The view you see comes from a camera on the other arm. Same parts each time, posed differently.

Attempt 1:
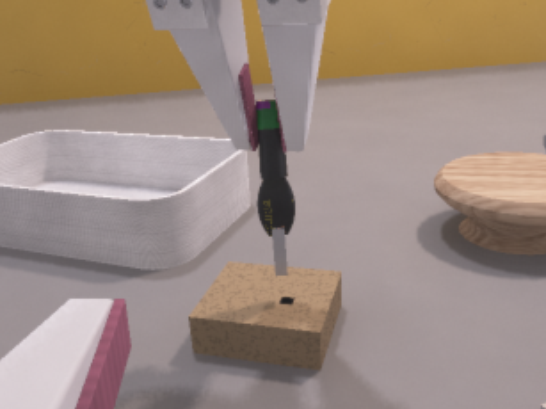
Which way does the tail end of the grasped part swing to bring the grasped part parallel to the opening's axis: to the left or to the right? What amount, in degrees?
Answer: Right, 2 degrees
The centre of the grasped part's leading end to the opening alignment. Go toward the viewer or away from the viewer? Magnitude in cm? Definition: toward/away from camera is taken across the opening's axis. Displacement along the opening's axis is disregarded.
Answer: Toward, 0.22 cm

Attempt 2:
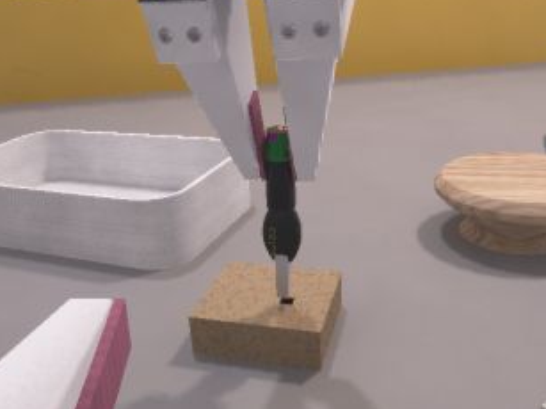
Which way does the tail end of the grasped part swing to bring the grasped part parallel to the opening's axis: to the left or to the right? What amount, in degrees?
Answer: Left, 1 degree
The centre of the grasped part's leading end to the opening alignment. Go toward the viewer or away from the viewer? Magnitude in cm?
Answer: Away, 0.30 cm

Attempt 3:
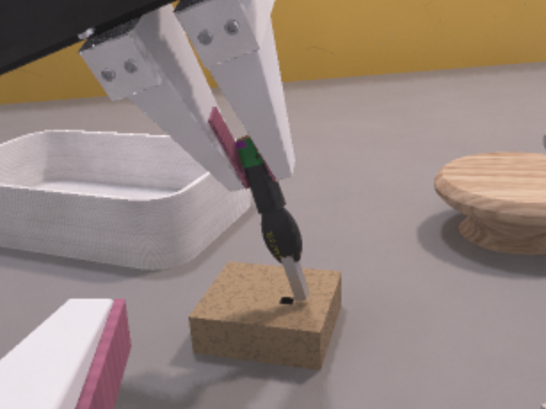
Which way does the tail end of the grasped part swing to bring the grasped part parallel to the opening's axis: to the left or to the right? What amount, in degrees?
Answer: Right, 16 degrees
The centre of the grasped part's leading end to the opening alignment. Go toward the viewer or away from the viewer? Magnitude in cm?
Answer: Away, 0.22 cm
